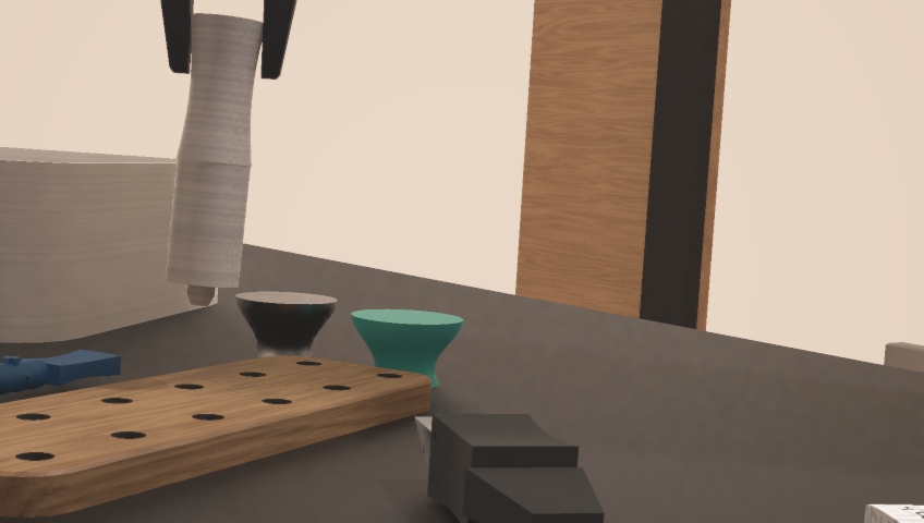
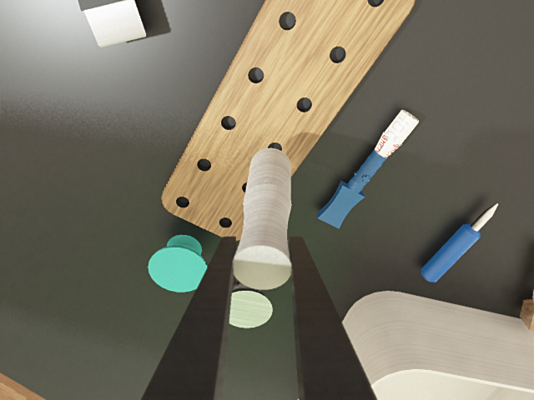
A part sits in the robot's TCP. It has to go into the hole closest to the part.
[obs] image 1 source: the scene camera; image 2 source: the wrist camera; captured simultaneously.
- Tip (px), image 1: x=199, y=305
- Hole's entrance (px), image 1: x=189, y=386
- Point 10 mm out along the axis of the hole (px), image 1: x=191, y=349
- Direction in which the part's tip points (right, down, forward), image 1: [-0.11, 0.99, 0.05]
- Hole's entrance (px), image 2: x=274, y=149
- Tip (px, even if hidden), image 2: x=271, y=160
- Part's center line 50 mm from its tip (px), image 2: x=265, y=223
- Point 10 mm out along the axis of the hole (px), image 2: x=275, y=157
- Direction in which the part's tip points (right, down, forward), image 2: [0.05, -0.55, 0.83]
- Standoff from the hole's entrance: 22.4 mm
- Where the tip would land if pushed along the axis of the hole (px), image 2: x=270, y=142
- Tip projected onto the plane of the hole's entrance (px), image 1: x=195, y=389
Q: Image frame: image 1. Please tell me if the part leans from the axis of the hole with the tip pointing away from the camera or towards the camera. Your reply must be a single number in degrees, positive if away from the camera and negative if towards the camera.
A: -2
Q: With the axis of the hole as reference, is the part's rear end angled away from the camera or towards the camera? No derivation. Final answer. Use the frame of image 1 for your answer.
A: Away
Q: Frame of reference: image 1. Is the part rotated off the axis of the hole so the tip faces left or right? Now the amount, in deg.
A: Left, 3 degrees
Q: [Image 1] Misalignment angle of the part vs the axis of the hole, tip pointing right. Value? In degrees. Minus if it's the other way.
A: -3
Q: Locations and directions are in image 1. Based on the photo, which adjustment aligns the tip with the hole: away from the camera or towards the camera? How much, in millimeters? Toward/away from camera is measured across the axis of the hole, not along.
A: Away, 4.2 mm
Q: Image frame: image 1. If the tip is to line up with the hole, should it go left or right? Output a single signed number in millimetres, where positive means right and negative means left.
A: -1.7
